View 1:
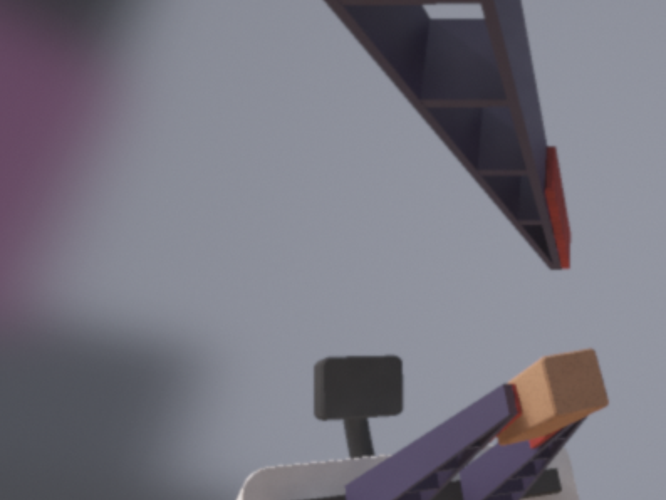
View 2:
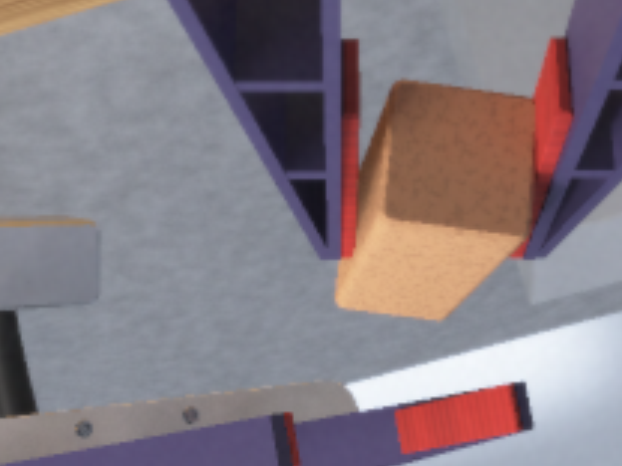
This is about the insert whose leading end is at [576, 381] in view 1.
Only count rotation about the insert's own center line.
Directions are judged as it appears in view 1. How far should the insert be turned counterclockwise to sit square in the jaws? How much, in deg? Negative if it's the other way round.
-6

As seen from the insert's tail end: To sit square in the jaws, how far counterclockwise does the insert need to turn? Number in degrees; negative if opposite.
6
